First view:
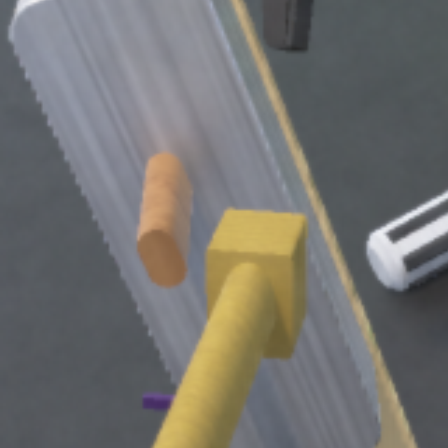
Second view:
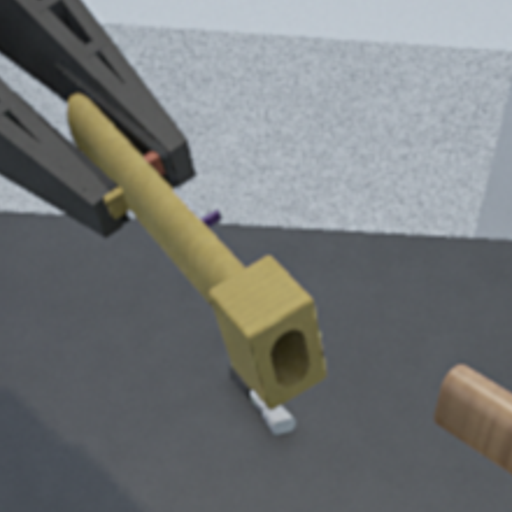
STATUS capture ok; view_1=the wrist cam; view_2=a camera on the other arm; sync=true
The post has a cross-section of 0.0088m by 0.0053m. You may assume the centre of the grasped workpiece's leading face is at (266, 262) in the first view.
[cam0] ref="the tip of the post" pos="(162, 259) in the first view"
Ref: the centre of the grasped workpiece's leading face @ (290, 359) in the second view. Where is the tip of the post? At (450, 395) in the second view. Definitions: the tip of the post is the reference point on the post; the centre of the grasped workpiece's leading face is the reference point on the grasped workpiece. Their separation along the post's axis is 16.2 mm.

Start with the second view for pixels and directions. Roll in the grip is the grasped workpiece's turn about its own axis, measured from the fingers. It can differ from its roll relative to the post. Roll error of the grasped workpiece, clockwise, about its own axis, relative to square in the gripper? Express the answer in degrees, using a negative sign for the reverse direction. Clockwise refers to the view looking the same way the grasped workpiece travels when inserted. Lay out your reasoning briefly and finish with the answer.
Across its leading end, its midline runs from (259, 378) to (322, 340)
Square in the fingers, that would run from (259, 378) to (322, 340)
So it's rolled about 0°
Answer: 0
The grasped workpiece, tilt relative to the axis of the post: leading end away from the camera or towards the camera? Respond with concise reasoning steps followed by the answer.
Leading end at (290, 359)
50 mm back along its center line: (141, 191)
If it were straight, that would be at (100, 227)
The difference has a component of 21.3 px away from the camera
At about 5.43 px/mm, that's 21.3 / 5.43 = 3.9 mm
Its back end leans asin(3.9 / 50) = 4° that way, so its leading end points towards the camera
Answer: Towards
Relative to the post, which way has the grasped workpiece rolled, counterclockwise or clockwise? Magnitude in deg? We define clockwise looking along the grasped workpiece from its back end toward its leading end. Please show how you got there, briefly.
Across its leading end, its midline runs from (259, 378) to (322, 340)
Matched to the post, that would run from (258, 367) to (321, 351)
So it's rolled about 20° clockwise
Answer: Clockwise, 20°
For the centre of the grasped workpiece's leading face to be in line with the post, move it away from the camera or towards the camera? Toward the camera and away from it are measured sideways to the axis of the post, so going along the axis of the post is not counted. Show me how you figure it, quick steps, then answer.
The second view: leading end at (290, 359), post at (450, 395)
The first view: leading end at (266, 262), post at (162, 259)
Let g be the gap along the axis, d the offset away from the second view's camera, and s the offset downward in the second view
s ≈ 7.4 mm
In the second view it looks 21.2 mm out along the axis: 0.87 g - 0.49 d + 0.02 s = 21.2
In the first view it looks -1.0 mm out along the axis: 0.47 g + 0.8 d + 0.38 s = -1.0
Solving: g = 16.2 mm, d = -14.3 mm
Answer: Away
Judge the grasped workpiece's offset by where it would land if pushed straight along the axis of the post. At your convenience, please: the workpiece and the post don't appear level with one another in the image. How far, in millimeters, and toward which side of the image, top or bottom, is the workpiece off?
Toward the bottom, 7.4 mm
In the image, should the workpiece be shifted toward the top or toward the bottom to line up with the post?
Toward the top
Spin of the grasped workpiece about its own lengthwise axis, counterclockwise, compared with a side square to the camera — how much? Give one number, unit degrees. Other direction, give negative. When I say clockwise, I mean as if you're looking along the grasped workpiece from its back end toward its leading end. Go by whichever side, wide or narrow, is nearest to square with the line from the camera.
21
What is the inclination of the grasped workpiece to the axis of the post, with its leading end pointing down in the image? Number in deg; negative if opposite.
9
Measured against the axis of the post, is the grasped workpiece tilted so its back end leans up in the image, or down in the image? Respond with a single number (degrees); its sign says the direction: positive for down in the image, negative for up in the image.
-9
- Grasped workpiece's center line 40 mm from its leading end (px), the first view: (198, 432)
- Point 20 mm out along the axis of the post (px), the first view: (154, 334)
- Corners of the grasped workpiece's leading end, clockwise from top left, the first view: (224, 207), (307, 213), (307, 315), (227, 308)
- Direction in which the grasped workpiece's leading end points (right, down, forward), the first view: [0.14, -0.56, 0.82]
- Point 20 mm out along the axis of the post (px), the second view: (353, 334)
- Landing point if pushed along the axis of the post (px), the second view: (371, 415)
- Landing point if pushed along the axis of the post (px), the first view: (266, 203)
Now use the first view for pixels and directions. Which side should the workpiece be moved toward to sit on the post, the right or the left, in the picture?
left
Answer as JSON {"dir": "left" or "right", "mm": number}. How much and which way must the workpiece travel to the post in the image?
{"dir": "left", "mm": 13.3}
